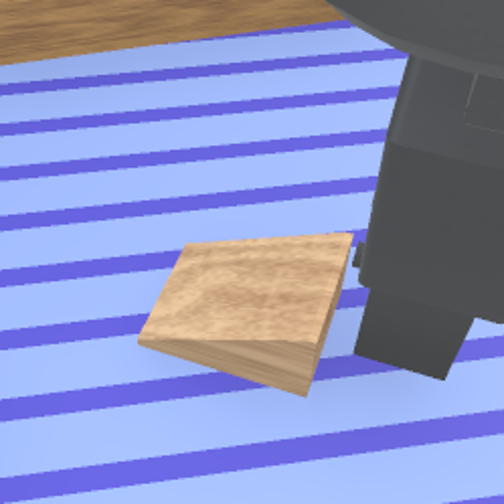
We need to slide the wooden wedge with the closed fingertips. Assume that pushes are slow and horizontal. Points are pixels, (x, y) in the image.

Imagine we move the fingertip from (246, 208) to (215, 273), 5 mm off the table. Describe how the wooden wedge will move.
It slides, and turns counterclockwise by about 15° (seen from above).

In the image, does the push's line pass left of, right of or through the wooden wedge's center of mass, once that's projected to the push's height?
Left of it

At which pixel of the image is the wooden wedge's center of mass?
(264, 306)

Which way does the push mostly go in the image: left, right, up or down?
down
